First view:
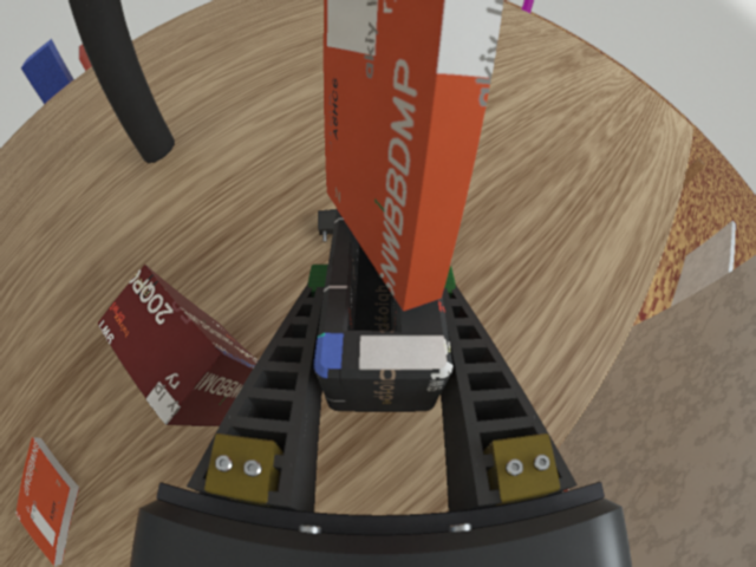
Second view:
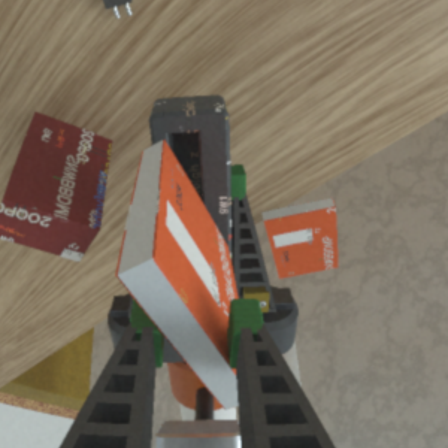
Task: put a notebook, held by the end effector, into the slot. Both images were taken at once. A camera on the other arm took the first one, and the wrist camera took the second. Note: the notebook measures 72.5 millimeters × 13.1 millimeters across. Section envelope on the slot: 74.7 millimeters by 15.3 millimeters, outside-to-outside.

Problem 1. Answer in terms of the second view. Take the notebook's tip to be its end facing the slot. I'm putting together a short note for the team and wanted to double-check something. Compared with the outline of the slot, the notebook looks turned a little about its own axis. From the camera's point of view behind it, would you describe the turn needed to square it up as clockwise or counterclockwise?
Clockwise

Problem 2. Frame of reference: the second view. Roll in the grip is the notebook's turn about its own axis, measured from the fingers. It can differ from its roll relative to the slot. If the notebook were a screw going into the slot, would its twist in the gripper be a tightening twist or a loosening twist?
It would be a loosening twist of 29 degrees.

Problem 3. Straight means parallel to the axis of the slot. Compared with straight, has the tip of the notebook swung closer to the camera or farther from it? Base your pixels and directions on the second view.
farther

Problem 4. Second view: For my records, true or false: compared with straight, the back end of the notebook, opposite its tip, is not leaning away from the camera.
True

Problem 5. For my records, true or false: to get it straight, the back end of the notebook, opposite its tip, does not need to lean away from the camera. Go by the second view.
False

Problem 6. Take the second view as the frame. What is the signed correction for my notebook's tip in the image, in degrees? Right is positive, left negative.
2°

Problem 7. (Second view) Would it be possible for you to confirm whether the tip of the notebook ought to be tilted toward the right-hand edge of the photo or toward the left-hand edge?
It ought to be tilted toward the right-hand edge.
